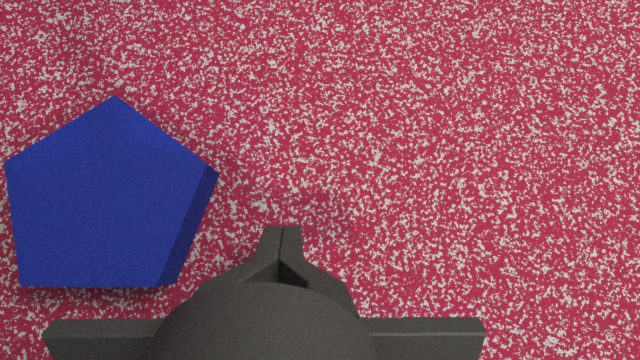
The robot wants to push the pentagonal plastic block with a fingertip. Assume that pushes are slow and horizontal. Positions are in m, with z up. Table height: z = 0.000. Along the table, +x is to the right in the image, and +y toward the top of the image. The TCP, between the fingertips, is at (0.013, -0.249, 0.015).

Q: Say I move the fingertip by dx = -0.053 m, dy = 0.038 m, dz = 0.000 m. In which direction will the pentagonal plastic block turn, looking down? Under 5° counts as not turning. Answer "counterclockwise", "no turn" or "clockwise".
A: counterclockwise

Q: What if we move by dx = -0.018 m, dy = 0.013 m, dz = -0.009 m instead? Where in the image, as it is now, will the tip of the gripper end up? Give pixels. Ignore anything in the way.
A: (245, 211)

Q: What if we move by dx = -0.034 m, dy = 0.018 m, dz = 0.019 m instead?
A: (185, 186)

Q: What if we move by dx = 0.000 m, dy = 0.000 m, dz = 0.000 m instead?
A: (283, 239)
